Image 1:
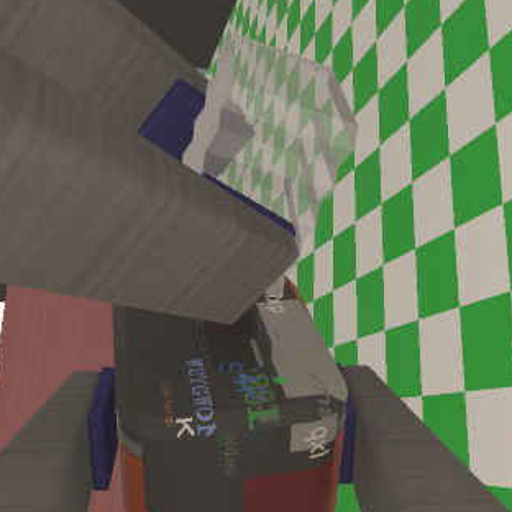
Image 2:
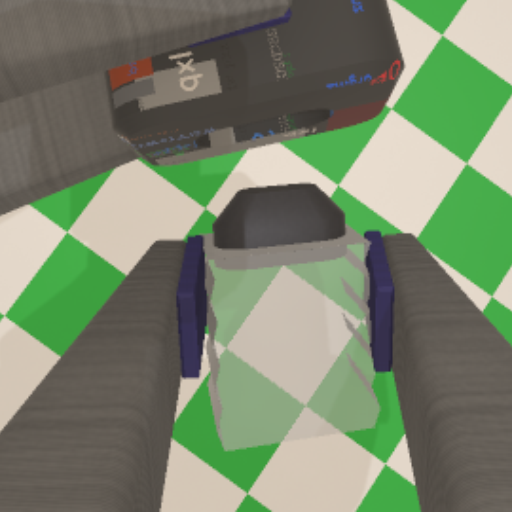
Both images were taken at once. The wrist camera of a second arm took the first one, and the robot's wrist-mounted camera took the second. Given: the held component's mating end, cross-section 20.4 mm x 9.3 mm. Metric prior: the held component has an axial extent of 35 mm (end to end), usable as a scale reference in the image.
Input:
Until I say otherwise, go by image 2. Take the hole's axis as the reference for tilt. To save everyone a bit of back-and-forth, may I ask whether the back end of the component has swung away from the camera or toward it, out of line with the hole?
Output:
Away
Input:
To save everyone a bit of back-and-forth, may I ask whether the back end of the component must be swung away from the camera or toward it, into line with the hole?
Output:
Toward
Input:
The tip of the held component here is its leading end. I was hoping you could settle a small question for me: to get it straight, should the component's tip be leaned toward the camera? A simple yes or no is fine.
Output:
No
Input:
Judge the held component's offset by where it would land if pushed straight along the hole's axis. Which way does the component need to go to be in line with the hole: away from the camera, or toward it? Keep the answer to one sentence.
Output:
It needs to go away from the camera.
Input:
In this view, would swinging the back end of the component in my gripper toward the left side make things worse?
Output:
Yes
